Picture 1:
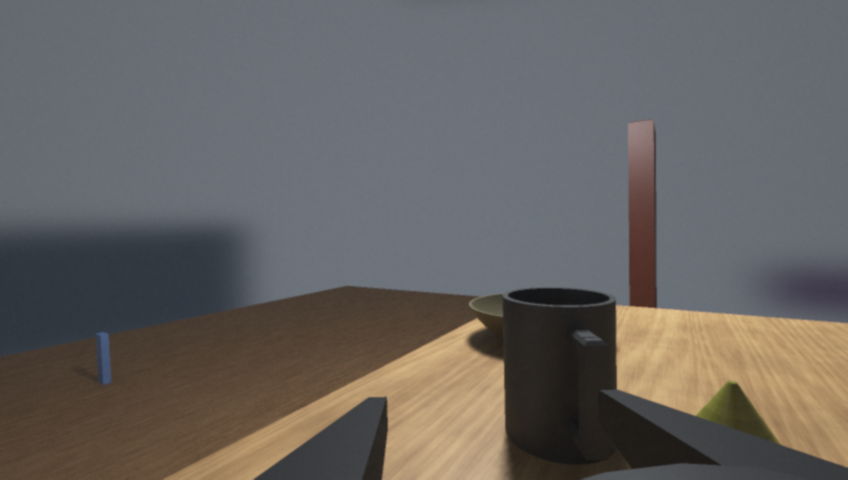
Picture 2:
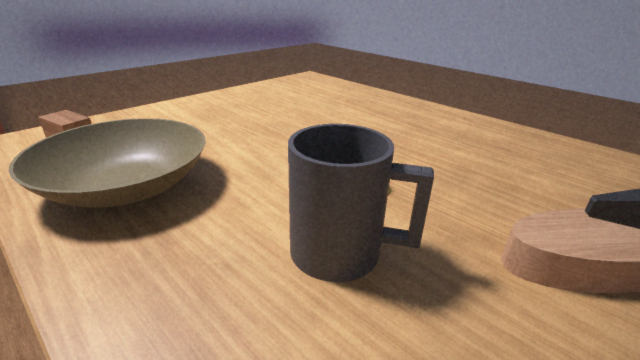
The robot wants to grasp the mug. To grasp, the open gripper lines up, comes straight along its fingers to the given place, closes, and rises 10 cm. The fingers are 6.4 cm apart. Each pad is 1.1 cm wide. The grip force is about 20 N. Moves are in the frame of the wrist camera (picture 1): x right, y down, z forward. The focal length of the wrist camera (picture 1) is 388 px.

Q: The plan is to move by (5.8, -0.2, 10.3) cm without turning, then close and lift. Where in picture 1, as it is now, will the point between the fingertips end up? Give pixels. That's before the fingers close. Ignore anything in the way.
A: (563, 326)

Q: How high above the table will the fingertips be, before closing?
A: 8.2 cm

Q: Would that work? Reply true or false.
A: true
